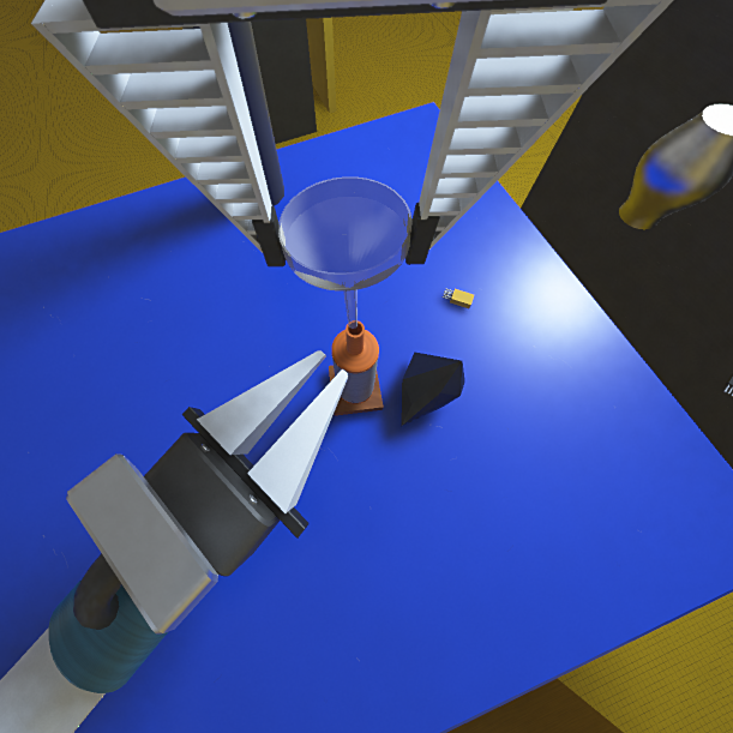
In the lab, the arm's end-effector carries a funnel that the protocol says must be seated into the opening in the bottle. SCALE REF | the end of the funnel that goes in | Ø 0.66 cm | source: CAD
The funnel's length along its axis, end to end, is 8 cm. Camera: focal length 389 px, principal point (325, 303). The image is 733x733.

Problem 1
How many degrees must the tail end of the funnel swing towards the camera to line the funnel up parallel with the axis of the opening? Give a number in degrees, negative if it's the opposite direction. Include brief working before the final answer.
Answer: Tip at (352, 324)
50 mm back along its center line: (348, 268)
If it were straight, that would be at (352, 276)
The difference has a component of 7.4 px away from the camera
At about 1.9 px/mm, that's 7.4 / 1.9 = 3.9 mm
Its tail end leans asin(3.9 / 50) = 4° that way, so its tip points towards the camera
So: 4

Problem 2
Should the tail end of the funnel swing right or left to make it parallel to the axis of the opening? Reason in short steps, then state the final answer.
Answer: Tip at (352, 324)
50 mm back along its center line: (348, 268)
If it were straight, that would be at (352, 276)
The difference has a component of 4.4 px left
At about 2.26 px/mm, that's 4.4 / 2.26 = 1.9 mm
Its tail end leans asin(1.9 / 50) = 2° that way, so its tip points right
So: right
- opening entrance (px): (355, 328)
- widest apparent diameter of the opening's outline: 14 px
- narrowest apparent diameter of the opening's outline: 13 px
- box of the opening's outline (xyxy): [347, 322, 362, 335]
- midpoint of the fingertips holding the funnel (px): (345, 258)
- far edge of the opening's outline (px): (355, 322)
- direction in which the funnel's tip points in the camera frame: [0.10, 0.54, 0.84]
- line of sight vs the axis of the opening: 25°
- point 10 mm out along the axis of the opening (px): (355, 321)
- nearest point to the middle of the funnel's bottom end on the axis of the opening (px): (355, 322)
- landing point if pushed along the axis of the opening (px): (353, 330)
